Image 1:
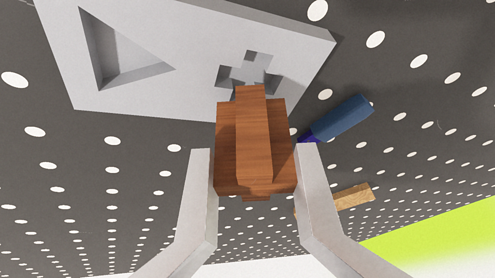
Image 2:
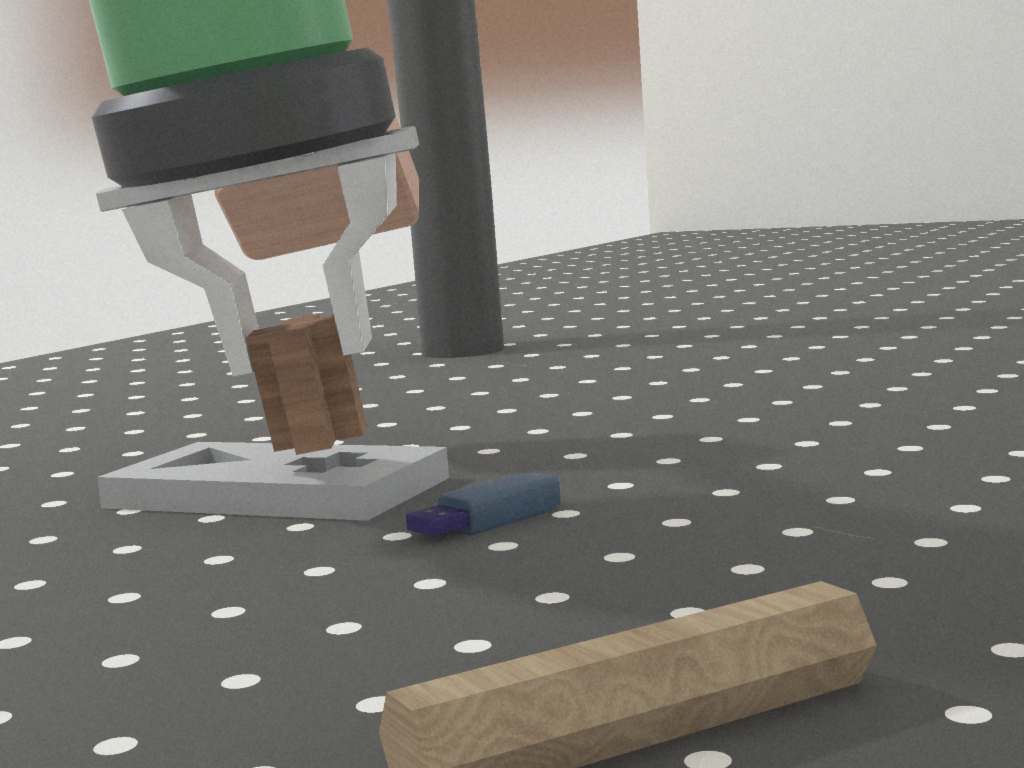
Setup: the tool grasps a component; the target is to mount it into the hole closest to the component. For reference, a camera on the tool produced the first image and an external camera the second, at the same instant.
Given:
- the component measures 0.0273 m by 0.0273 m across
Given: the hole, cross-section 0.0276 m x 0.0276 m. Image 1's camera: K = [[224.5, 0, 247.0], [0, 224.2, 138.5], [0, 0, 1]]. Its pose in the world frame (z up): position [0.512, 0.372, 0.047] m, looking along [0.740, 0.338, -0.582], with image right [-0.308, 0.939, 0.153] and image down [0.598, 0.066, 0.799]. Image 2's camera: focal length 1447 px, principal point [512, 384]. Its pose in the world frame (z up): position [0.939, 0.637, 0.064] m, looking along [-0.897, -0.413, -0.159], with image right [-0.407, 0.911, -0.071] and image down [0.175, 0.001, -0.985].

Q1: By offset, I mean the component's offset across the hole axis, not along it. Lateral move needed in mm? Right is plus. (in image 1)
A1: 1.8 mm
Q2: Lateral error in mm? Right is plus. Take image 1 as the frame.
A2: -1.8 mm
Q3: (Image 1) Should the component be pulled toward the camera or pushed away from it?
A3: pulled
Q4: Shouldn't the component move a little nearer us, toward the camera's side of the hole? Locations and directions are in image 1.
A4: Yes
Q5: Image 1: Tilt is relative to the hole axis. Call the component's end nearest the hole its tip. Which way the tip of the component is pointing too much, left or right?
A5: It points too much to the right.
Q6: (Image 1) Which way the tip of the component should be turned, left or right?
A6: It should be turned to the left.
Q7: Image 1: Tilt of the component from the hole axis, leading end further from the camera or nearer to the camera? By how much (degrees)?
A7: Nearer, 3.6°
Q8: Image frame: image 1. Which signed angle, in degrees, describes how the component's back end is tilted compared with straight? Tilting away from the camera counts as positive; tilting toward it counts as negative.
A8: +3.6°
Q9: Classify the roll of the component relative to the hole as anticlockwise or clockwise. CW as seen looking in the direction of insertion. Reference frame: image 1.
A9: Anticlockwise
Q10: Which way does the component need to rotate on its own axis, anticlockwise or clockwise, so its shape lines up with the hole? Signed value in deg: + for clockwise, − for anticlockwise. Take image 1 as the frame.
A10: 21.4
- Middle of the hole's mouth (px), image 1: [249, 81]
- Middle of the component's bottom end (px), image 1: [251, 108]
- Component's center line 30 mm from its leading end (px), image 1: [254, 174]
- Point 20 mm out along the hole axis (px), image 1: [257, 116]
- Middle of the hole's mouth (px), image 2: [331, 462]
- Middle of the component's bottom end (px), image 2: [321, 438]
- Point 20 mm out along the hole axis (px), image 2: [325, 398]
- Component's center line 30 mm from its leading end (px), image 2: [298, 343]
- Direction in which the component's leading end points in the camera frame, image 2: [0.20, 0.95, 0.23]
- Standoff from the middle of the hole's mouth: 8.8 mm
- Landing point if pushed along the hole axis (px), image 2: [323, 467]
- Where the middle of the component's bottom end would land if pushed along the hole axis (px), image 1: [247, 94]
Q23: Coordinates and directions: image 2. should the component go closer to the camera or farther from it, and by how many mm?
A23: farther from the camera, 6.8 mm
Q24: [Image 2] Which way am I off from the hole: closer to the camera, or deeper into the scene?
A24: Closer to the camera.
